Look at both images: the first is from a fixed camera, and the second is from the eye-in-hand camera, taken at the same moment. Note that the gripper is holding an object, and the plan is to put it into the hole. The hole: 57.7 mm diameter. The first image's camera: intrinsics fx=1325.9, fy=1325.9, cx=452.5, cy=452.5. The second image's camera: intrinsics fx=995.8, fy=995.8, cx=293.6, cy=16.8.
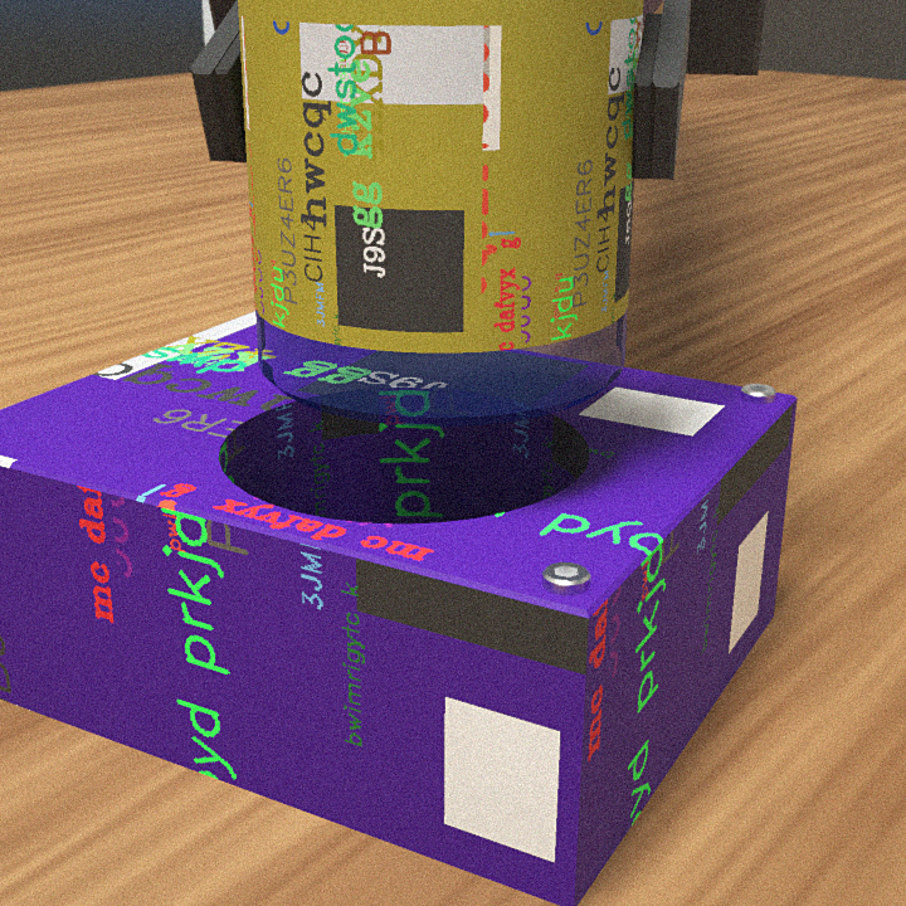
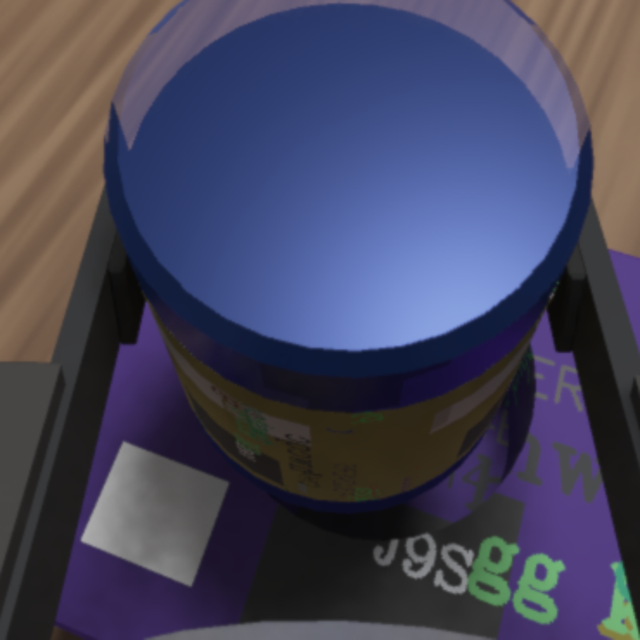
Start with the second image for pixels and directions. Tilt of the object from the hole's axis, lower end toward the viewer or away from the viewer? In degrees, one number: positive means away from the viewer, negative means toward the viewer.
-0.1

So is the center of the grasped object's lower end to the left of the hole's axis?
Yes

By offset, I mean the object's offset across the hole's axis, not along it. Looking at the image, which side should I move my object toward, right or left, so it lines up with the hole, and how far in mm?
Right, 5.8 mm

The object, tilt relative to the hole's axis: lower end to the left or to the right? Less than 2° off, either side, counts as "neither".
neither
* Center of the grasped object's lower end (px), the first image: (441, 367)
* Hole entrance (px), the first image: (405, 447)
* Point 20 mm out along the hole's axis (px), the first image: (404, 323)
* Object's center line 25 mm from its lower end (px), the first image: (441, 203)
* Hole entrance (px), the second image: (374, 363)
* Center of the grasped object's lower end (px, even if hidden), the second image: (342, 338)
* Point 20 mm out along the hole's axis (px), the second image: (377, 325)
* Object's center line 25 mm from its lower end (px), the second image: (343, 282)
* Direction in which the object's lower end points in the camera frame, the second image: [0.03, 0.59, 0.81]
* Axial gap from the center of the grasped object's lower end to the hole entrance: 13.4 mm
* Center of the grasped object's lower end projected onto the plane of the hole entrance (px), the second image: (342, 362)
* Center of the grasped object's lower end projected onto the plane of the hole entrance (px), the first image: (441, 449)

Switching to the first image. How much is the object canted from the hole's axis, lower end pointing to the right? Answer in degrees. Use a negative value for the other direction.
0.4
